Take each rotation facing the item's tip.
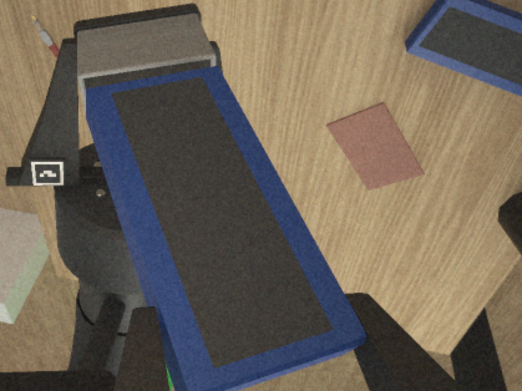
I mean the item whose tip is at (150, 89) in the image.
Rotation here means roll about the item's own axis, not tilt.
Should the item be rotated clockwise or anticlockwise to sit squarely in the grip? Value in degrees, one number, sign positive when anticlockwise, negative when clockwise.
-1.7
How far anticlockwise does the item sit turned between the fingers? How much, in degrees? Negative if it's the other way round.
1.7
